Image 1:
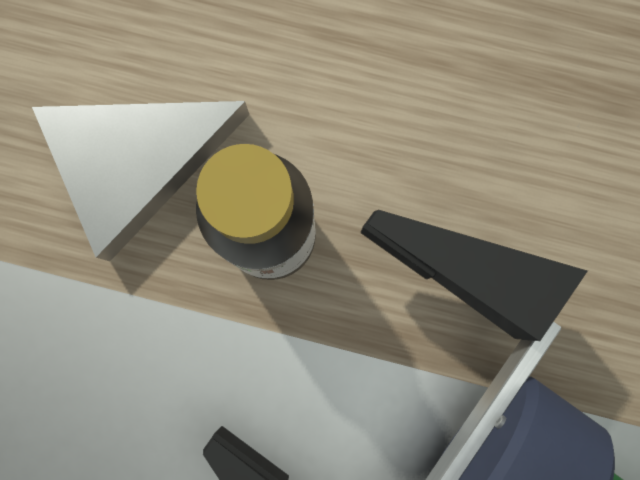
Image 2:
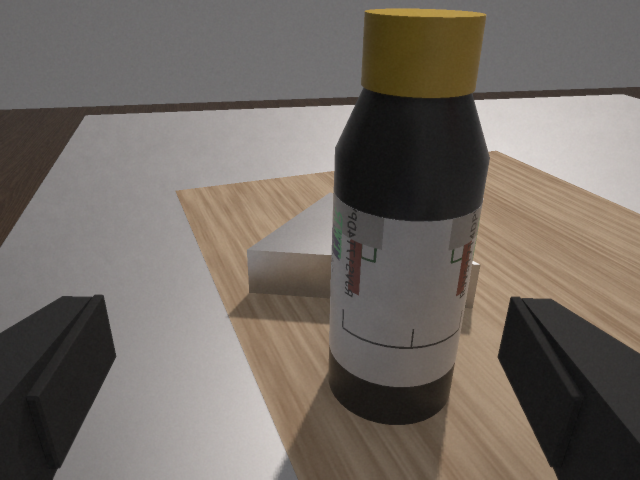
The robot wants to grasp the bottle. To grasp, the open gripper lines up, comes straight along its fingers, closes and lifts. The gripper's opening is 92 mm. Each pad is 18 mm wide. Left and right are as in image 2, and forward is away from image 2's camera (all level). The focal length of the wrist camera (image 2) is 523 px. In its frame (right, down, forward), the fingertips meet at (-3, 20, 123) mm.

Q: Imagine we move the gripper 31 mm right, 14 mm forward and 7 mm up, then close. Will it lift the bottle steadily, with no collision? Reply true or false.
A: false

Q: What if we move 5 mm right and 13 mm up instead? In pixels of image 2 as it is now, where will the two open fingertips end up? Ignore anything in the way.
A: (124, 279) and (535, 281)

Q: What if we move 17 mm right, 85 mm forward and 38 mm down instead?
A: (241, 276) and (463, 277)

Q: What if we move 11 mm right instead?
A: (160, 326) and (551, 327)

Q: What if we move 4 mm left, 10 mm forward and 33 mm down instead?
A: (129, 399) and (457, 399)
